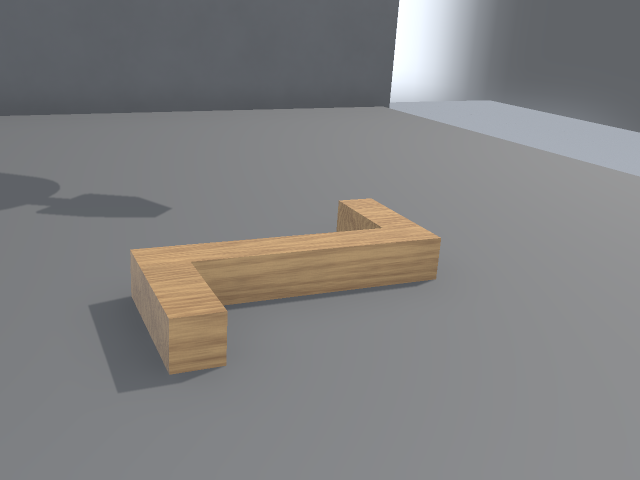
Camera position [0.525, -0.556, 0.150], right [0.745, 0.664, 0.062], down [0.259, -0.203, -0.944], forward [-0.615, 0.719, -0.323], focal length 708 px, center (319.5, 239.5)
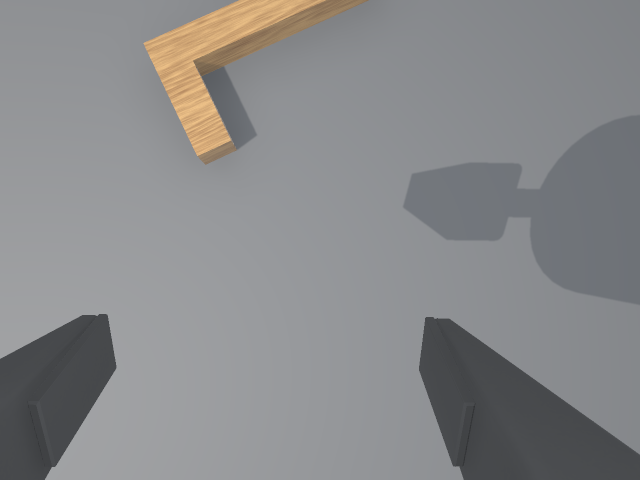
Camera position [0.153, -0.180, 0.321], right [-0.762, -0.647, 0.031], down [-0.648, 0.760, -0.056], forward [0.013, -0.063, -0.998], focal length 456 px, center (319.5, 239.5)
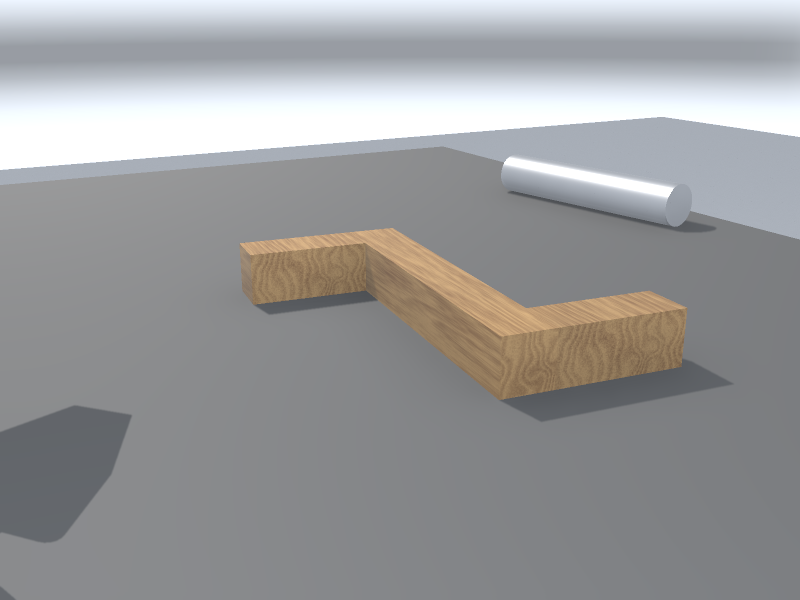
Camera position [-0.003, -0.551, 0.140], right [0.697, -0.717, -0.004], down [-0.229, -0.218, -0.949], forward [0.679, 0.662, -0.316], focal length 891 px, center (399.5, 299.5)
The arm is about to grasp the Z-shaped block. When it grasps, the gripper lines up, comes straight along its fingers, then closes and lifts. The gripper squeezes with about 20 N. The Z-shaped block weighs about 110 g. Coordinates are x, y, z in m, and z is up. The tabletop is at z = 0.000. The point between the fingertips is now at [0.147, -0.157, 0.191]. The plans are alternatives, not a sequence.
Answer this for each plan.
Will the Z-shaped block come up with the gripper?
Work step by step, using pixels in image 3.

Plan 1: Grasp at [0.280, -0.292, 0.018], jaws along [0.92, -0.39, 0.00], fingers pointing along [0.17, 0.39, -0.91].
Open fingertips: [334, 301] and [508, 278]
Their height above the table: 0.018 m
Way in: clear.
The fingers overlap it by 0.012 m from their tips.
Width at the pads: 0.024 m
Once gripped, the pads press on it head-on.
Weight: about 110 g
Center of mass: [435, 298]
The pads can hold that.
Answer: Yes

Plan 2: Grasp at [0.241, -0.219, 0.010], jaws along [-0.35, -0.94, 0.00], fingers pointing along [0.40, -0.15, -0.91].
Open fingertips: [235, 267] and [287, 317]
Their height above the table: 0.010 m
Way in: clear.
The fingers overlap it by 0.014 m from their tips.
Width at the pads: 0.023 m
Once gripped, the pads press on it head-on.
Weight: about 110 g
Center of mass: [435, 298]
The pads can hold that.
Answer: Yes

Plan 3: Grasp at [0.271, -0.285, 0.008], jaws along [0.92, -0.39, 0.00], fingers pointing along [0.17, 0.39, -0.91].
Open fingertips: [308, 322] and [484, 297]
Their height above the table: 0.008 m
Way in: clear.
The fingers overlap it by 0.023 m from their tips.
Width at the pads: 0.023 m
Once gripped, the pads press on it head-on.
Weight: about 110 g
Center of mass: [435, 298]
The pads can hold that.
Answer: Yes

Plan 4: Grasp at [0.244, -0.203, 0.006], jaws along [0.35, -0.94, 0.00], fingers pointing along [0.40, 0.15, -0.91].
Open fingertips: [171, 278] and [319, 299]
Their height above the table: 0.006 m
Way in: clear.
The fingers overlap it by 0.018 m from their tips.
They meet a corner or a slope.
That's too steep for friction to hold.
Answer: No

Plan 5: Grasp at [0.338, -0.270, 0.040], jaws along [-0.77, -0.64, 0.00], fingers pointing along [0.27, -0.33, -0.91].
Open fingertips: [471, 232] and [472, 194]
Their height above the table: 0.040 m
Way in: clear.
Between the pads: nothing. They close 0.027 m to the side of it.
Answer: No
